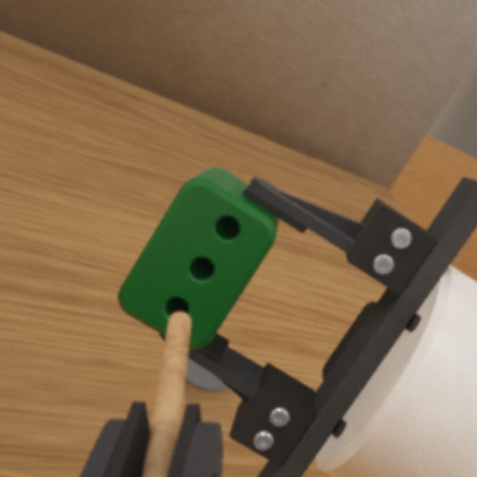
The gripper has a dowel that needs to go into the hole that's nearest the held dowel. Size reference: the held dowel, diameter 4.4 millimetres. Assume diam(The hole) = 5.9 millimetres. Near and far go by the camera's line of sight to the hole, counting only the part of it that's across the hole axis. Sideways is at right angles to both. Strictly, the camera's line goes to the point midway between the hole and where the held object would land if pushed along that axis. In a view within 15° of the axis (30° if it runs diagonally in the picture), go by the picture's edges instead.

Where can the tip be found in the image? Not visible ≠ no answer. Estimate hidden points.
[180, 321]
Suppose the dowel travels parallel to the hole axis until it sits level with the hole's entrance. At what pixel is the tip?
[201, 284]
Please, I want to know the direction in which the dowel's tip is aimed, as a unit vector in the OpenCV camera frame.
[-0.14, -0.46, 0.88]
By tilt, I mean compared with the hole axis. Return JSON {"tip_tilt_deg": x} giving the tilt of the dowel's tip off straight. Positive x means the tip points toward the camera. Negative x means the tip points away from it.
{"tip_tilt_deg": 9}
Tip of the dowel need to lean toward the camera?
No
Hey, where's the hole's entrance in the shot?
[201, 269]
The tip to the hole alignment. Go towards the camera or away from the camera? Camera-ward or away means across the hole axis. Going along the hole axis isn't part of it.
towards
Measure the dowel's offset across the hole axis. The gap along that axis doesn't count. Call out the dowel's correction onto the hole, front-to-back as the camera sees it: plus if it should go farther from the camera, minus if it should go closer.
-3 mm
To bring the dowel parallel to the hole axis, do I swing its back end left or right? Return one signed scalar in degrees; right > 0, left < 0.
-11
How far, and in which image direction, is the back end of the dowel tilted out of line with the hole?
11° to the right
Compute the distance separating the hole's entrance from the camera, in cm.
16.4 cm
